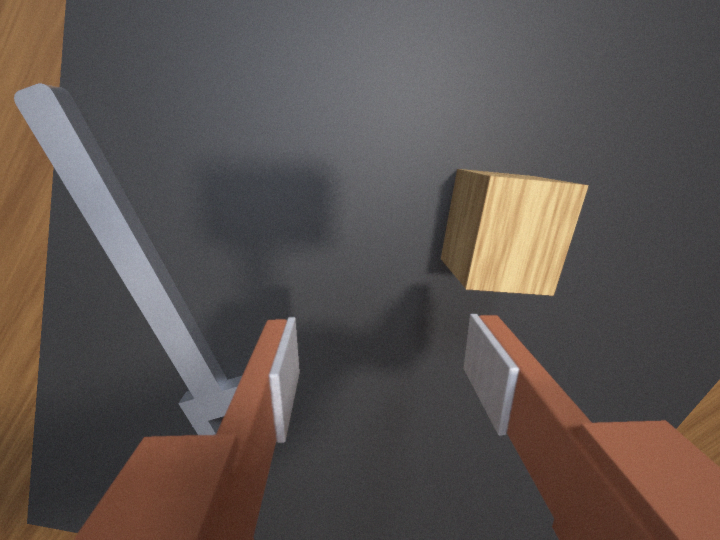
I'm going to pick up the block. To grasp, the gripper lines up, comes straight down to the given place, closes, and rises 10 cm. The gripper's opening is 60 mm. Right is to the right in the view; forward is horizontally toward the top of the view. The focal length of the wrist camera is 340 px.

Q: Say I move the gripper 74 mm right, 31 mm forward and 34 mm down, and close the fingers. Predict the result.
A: A finger hits the block on the way in.

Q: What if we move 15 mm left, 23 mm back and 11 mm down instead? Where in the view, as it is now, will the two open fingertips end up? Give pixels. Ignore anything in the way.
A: (266, 381) and (414, 377)

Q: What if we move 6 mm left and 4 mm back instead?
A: (282, 356) and (449, 352)

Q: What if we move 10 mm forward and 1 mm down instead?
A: (296, 318) and (468, 315)

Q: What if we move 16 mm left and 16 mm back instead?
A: (257, 385) and (419, 380)

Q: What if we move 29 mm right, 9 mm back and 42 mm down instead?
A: (372, 313) and (495, 310)

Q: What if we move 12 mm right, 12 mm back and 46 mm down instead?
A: (335, 314) and (456, 312)
